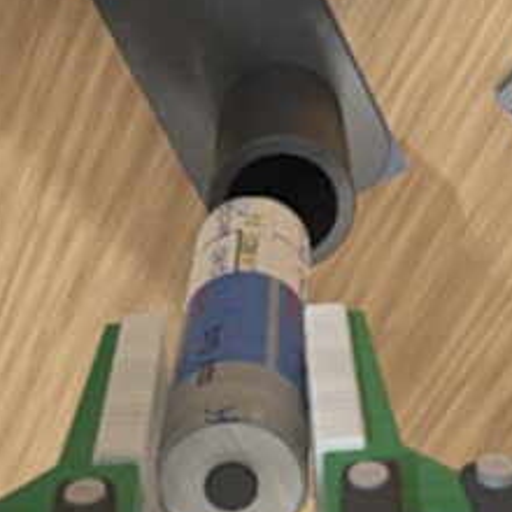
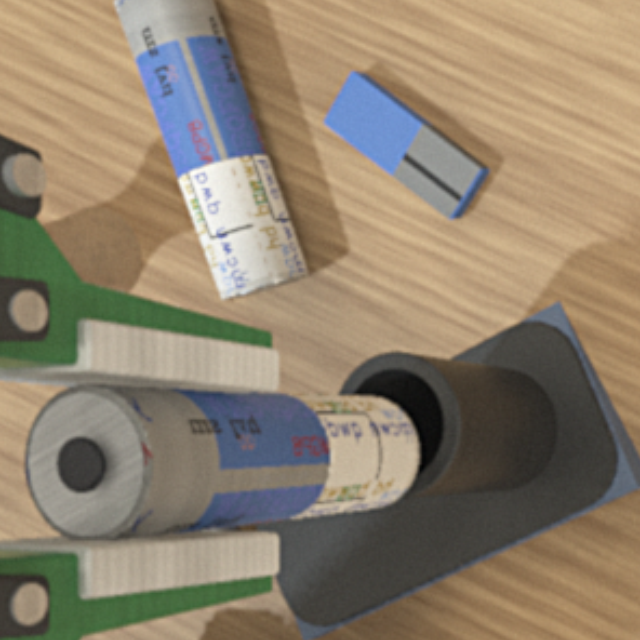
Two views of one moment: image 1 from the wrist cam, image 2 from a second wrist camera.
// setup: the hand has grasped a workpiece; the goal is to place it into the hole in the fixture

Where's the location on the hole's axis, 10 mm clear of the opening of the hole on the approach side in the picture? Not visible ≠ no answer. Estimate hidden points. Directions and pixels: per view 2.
[366, 423]
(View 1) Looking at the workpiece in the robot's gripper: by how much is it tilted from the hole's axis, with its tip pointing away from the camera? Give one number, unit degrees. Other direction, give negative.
-1
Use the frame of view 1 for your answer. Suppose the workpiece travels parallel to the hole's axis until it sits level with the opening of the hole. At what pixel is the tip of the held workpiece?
[254, 219]
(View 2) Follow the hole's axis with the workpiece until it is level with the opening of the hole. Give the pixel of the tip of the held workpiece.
[405, 452]
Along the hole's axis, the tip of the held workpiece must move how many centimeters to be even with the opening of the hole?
1.27 cm
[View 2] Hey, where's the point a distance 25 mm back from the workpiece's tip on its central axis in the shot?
[291, 455]
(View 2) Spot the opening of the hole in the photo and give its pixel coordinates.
[393, 425]
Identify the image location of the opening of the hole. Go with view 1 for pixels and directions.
[281, 206]
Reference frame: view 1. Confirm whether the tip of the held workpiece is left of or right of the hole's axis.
Left
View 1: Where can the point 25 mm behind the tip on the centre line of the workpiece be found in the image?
[247, 314]
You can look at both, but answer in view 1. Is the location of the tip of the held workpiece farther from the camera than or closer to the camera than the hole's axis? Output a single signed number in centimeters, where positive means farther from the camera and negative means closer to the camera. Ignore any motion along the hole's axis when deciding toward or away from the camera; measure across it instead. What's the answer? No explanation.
0.29
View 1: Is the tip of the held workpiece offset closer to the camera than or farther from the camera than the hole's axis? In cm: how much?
0.29 cm farther
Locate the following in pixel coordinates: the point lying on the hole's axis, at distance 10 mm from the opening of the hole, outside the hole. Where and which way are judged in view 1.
[281, 227]
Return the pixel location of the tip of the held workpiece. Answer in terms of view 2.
[370, 452]
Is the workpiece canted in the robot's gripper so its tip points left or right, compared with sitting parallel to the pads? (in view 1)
Right
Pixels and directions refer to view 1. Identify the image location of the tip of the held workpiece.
[253, 247]
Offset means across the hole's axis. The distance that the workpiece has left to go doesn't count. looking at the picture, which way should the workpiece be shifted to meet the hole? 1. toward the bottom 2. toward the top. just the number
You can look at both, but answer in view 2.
2
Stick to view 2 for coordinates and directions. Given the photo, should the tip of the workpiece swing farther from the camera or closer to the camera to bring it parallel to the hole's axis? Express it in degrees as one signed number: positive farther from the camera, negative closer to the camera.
-1
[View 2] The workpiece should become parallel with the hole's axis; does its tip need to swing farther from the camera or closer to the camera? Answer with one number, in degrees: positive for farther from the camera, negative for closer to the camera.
-1
